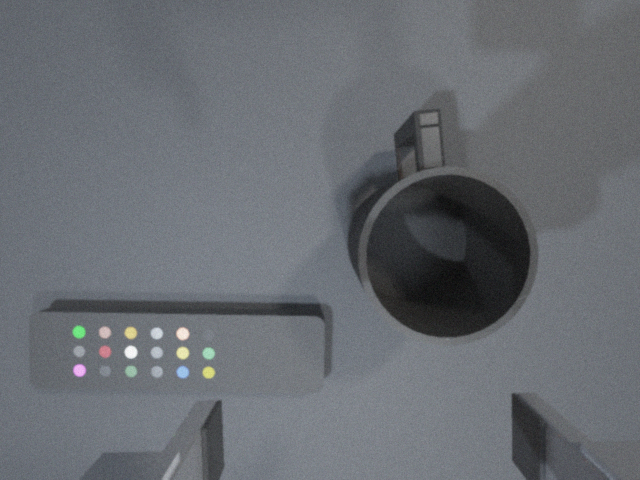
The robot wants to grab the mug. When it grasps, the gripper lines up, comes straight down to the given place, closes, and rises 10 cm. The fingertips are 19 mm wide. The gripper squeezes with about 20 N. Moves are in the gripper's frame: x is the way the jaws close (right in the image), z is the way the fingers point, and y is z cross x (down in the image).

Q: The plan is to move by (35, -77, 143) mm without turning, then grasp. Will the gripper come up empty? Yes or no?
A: No
